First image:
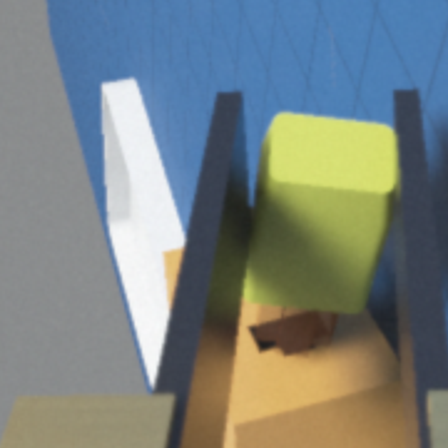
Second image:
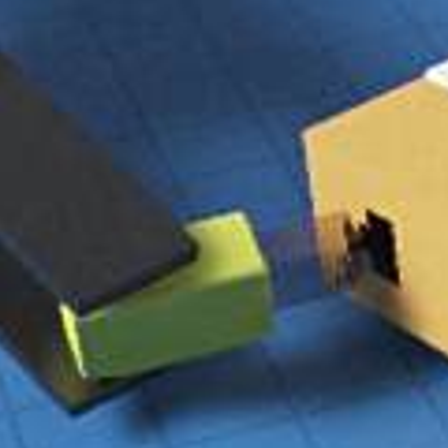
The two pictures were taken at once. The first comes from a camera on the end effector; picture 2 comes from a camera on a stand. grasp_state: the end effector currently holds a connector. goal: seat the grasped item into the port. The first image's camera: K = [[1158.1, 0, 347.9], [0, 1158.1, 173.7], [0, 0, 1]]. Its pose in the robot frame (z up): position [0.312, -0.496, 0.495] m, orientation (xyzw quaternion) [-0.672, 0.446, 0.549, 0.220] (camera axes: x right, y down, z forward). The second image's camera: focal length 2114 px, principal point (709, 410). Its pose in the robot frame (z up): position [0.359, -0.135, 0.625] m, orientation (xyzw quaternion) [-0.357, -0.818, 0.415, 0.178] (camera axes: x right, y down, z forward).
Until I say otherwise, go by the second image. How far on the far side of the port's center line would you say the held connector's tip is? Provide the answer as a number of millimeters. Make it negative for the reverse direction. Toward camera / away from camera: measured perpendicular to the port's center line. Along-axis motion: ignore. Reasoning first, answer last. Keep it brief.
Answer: The second image: tip at (354, 249), port at (382, 247)
The first image: tip at (293, 325), port at (288, 330)
Let g be the gap along the axis, d the offset away from the second image's camera, and s the offset downward in the second image
s ≈ -1.8 mm
In the second image it looks 4.0 mm out along the axis: 0.86 g + 0.51 d = 4.0
In the first image it looks 0.8 mm out along the axis: 0.76 g - 0.38 d + 0.53 s = 0.8
Solving: g = 3.4 mm, d = 2.1 mm
Answer: +2.1

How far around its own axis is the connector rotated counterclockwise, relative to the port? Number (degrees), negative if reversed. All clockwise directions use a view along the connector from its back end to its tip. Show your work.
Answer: Across its tip, its midline runs from (344, 227) to (363, 270)
Matched to the port, that would run from (345, 235) to (363, 263)
So it's rolled about 21° clockwise
Answer: -21

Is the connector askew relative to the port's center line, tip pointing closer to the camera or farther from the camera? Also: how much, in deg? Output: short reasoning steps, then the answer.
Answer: If it were straight, the connector would be seen about 60° from end-on
It's seen about 79° from end-on
Its back end leans 79 - 60 = 19° farther from the camera, so its tip points closer to the camera
Answer: 19° closer

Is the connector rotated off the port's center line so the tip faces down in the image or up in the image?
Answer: down

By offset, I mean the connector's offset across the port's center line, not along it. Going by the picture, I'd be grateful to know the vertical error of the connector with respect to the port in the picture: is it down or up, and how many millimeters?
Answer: Up, 1.8 mm

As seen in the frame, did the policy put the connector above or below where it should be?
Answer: Above

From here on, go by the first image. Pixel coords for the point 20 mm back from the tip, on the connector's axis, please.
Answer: (309, 254)

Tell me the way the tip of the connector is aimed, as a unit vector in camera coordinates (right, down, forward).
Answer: [-0.15, 0.60, 0.79]

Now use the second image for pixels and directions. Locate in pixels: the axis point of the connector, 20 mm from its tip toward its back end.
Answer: (226, 282)

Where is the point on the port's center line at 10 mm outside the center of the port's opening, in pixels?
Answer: (331, 273)

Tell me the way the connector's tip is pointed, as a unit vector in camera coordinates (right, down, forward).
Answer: [0.90, -0.28, 0.33]

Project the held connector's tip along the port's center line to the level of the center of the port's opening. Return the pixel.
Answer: (371, 240)

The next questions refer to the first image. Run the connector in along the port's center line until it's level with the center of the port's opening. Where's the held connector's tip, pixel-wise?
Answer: (293, 341)

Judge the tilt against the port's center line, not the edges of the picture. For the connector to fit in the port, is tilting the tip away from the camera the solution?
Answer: No

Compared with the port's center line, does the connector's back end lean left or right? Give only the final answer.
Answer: right

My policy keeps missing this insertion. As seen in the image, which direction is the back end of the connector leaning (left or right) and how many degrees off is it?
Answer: Right, 8 degrees
